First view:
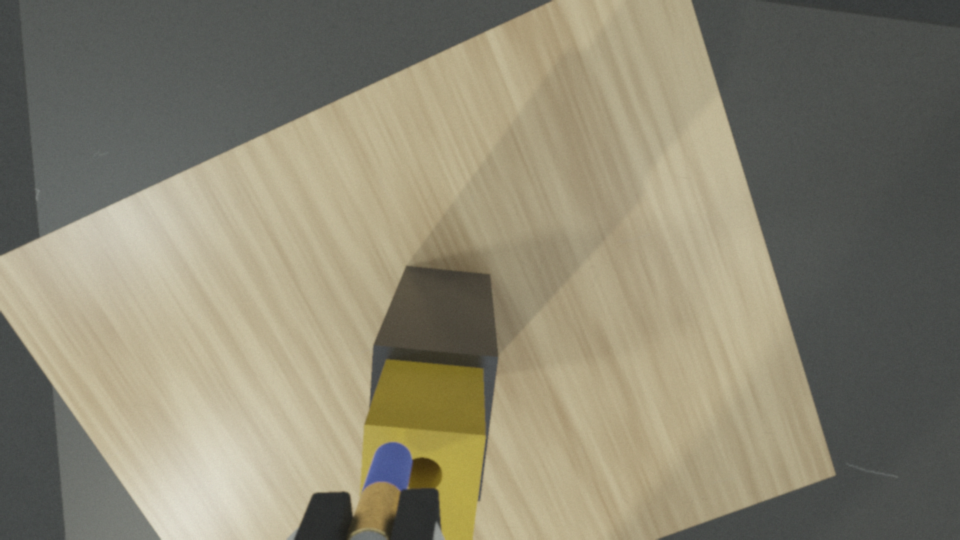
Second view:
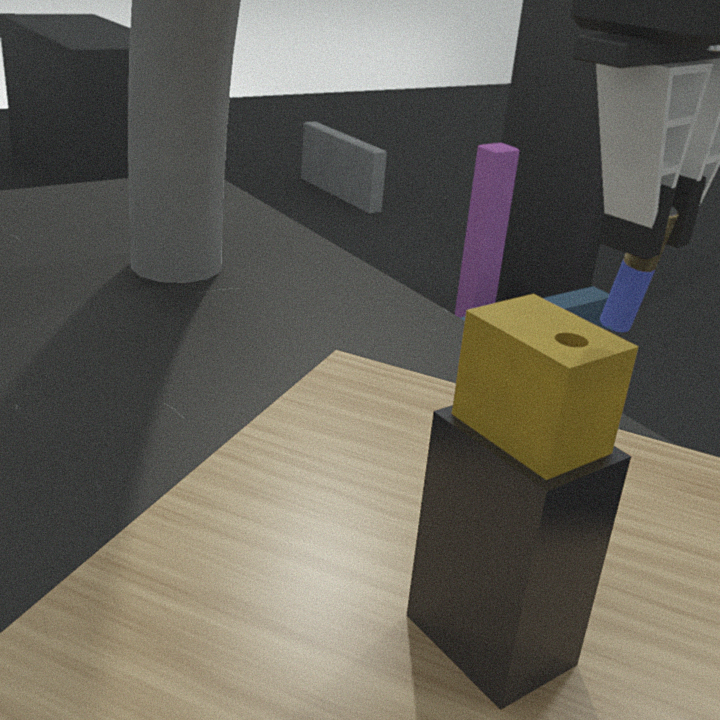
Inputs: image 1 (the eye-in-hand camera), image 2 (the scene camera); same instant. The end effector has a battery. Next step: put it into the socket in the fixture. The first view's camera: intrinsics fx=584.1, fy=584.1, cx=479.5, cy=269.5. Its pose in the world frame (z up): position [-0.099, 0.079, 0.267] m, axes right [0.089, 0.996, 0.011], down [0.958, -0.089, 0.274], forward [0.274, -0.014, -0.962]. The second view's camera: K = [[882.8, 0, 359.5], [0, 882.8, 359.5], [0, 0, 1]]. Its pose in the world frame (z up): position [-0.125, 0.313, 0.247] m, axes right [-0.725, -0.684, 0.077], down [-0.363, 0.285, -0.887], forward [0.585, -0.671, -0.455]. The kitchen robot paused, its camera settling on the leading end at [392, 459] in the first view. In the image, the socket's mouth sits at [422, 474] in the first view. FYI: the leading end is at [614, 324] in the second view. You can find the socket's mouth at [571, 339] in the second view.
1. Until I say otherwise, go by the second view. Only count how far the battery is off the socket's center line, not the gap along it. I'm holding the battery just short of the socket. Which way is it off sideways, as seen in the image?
Right.
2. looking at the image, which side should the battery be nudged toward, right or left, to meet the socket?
left
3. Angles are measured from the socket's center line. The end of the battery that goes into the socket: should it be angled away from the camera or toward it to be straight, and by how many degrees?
Toward the camera, 6°
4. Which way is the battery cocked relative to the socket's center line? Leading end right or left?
Left
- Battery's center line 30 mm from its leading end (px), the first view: [378, 517]
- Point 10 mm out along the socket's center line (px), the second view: [576, 313]
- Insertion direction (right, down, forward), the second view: [-0.08, 0.89, 0.46]
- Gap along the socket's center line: 8.6 mm
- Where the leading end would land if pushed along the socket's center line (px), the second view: [609, 346]
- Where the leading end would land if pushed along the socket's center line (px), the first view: [396, 442]
